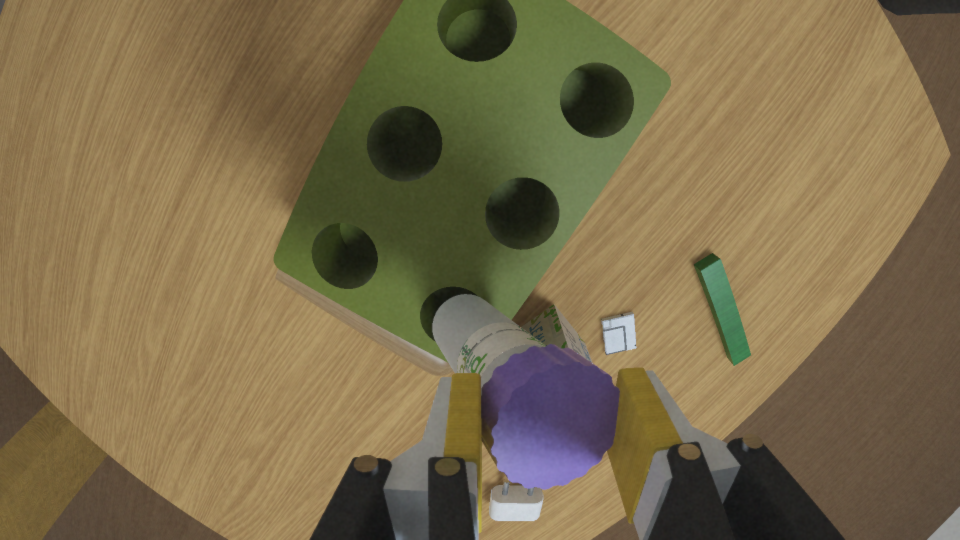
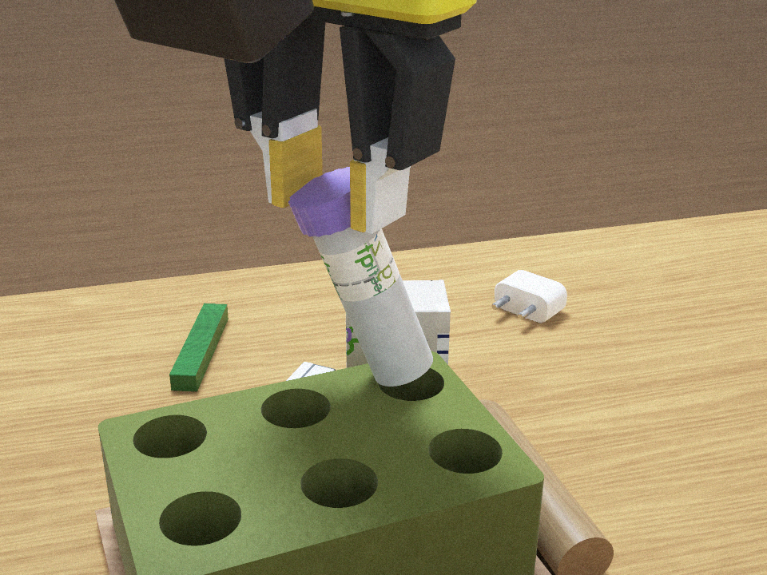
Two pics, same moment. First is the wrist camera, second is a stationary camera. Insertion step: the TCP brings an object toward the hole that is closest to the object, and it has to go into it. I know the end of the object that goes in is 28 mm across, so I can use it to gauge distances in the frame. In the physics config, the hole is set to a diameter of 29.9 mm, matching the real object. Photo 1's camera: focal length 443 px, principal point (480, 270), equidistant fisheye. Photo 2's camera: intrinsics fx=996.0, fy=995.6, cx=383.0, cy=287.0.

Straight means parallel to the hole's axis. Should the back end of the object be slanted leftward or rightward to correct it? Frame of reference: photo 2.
It should be slanted rightward.
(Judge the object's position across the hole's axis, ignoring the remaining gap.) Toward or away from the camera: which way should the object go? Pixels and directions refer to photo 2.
Toward the camera
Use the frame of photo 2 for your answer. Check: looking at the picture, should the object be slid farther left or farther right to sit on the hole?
Farther right
